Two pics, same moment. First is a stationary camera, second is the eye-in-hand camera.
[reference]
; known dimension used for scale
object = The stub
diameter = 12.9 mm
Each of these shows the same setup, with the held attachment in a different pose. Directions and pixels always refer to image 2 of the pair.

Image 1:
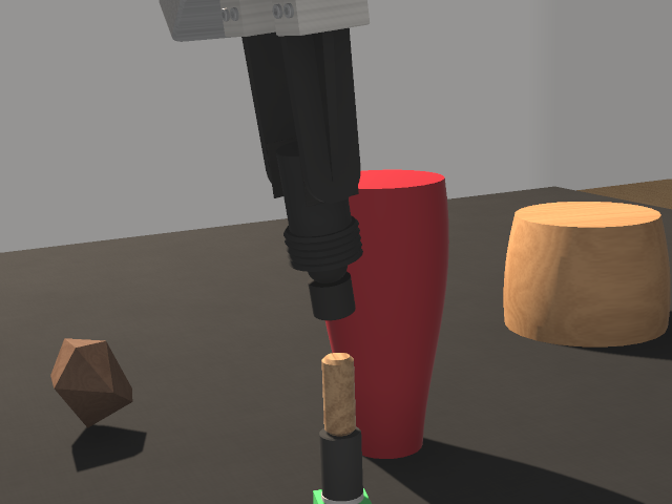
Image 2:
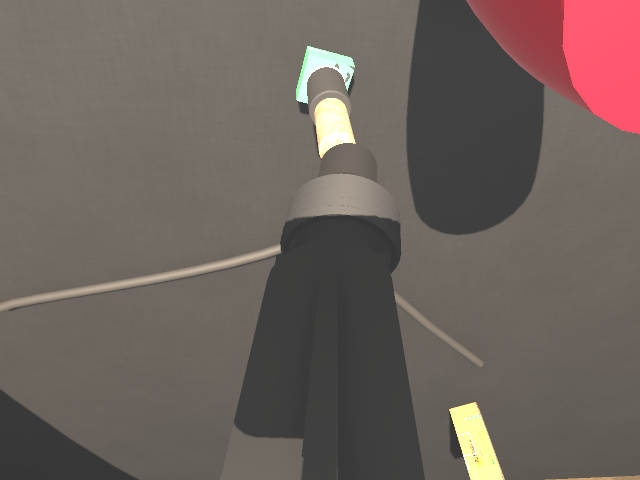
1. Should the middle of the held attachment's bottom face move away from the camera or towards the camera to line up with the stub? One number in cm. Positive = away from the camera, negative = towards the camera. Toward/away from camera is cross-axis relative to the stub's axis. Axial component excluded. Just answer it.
0.4

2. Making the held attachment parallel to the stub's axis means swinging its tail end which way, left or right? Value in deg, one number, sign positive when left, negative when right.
-10

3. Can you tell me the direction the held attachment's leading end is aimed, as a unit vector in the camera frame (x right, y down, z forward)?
[0.12, -0.70, 0.70]

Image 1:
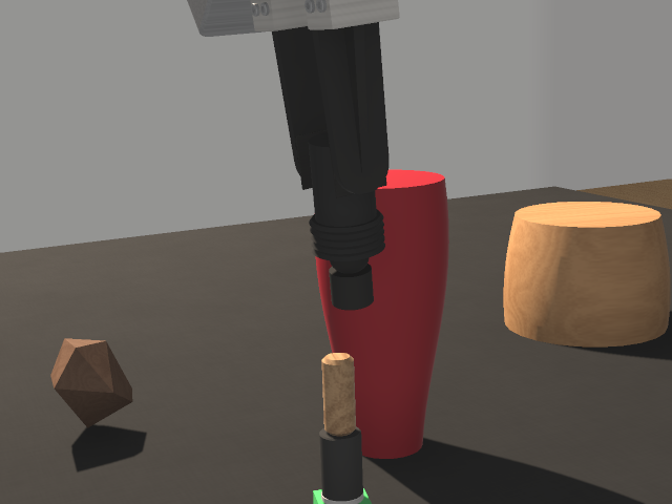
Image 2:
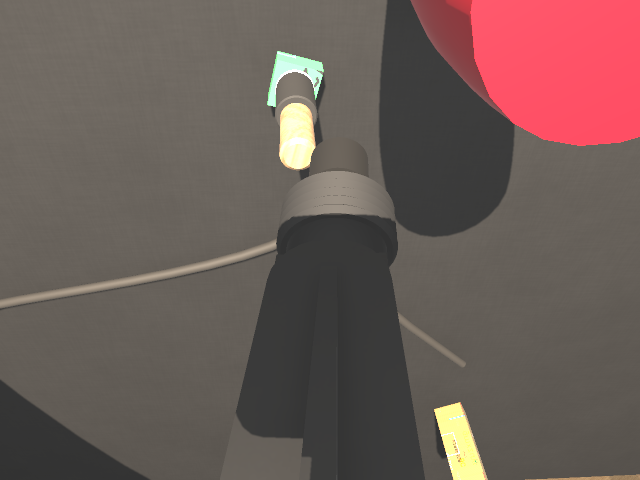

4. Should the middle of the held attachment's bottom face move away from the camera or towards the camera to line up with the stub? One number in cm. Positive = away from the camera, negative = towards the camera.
0.7

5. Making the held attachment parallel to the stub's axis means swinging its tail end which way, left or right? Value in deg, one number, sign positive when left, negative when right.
-7

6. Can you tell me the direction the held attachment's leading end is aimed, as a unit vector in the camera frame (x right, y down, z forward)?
[0.06, -0.73, 0.68]

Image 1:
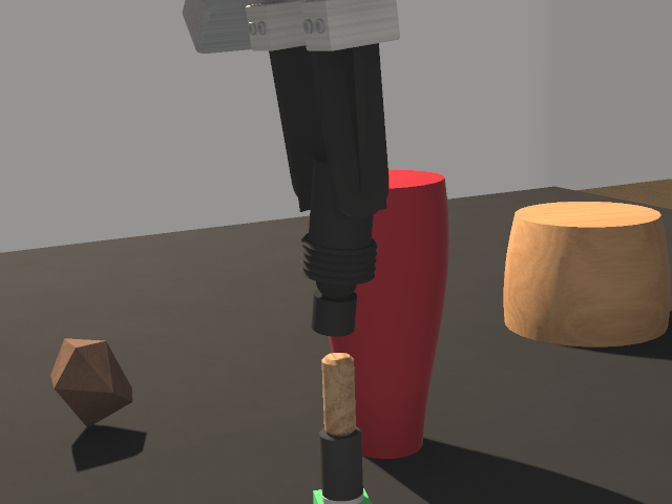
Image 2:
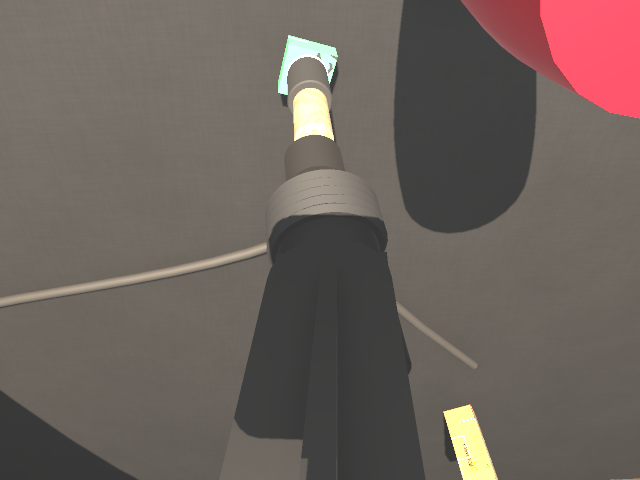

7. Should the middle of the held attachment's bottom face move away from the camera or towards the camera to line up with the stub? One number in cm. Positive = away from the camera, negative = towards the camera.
0.1

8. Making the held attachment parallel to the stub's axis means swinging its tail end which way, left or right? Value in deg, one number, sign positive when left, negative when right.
2

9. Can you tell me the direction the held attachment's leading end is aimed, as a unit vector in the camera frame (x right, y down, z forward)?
[-0.10, -0.74, 0.67]

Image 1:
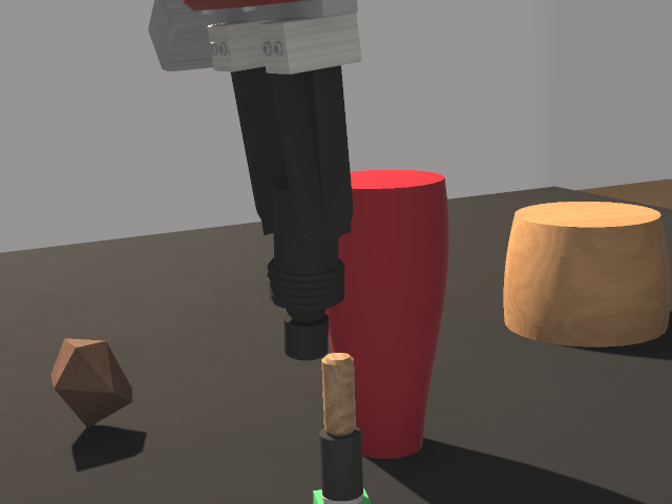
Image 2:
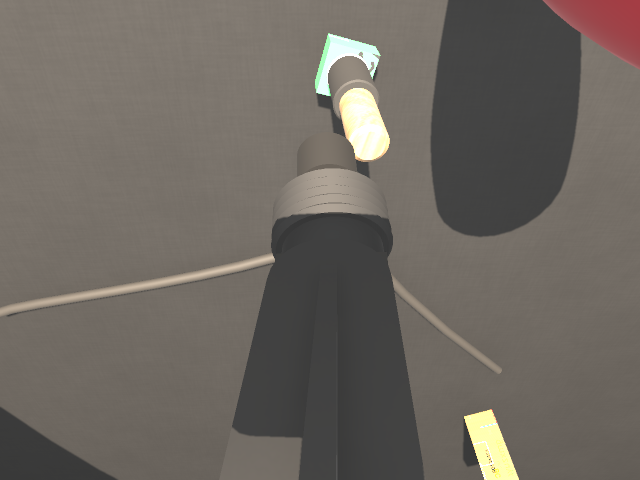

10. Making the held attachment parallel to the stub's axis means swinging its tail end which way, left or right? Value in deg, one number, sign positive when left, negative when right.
-3

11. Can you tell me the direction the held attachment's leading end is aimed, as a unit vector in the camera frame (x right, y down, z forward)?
[-0.02, -0.75, 0.66]

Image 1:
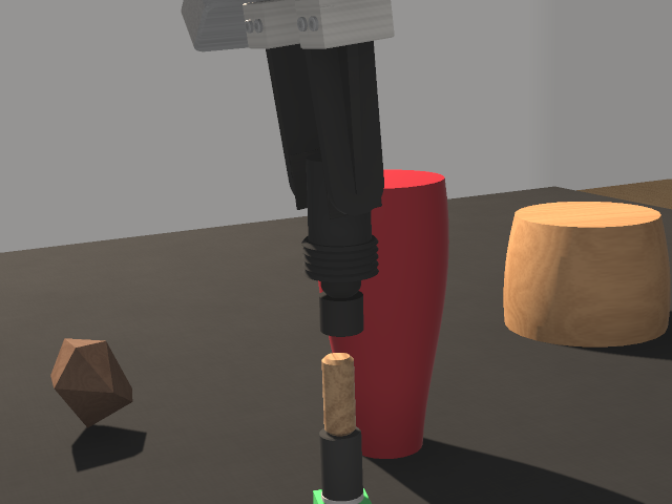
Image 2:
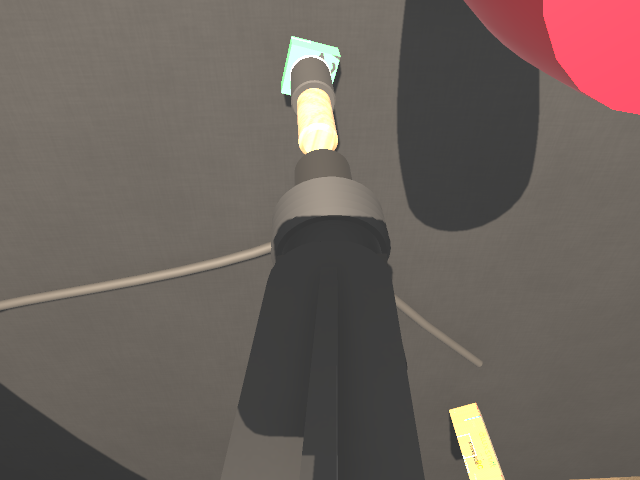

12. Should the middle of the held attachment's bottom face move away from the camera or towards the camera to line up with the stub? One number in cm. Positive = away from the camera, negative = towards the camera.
-0.4

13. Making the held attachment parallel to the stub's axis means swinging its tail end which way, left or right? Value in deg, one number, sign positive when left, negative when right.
-1

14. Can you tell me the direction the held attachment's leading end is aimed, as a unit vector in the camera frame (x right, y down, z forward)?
[-0.04, -0.67, 0.74]
